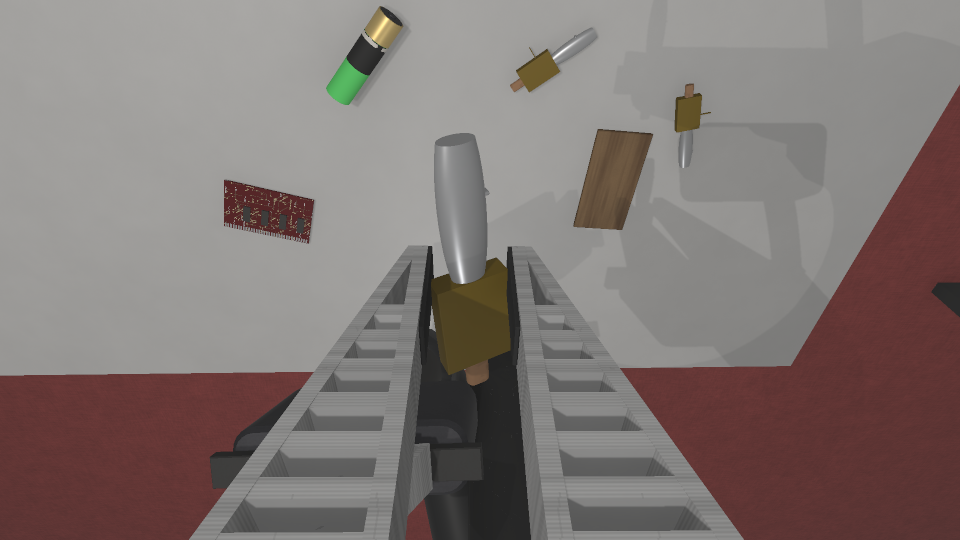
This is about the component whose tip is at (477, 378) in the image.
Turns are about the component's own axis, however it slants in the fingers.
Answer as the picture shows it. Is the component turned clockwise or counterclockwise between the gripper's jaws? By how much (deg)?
Counterclockwise, 25.2°
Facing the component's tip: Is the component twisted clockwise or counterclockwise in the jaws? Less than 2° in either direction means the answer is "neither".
Clockwise
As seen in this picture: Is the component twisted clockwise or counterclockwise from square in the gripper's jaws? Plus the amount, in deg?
Counterclockwise, 25.2°
